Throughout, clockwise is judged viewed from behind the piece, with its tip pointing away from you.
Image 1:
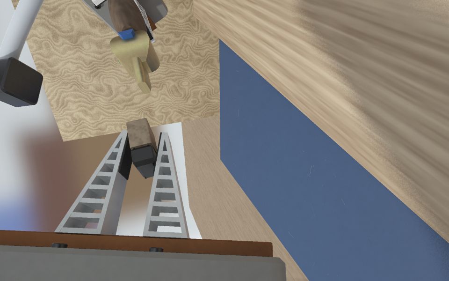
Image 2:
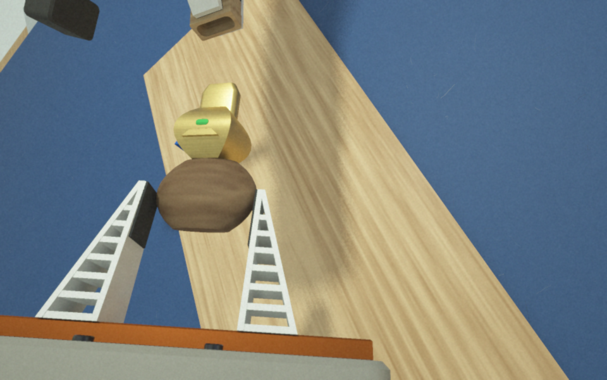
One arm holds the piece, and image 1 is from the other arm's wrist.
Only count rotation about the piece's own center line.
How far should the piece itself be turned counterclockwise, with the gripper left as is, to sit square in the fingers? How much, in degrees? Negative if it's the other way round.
-13.9
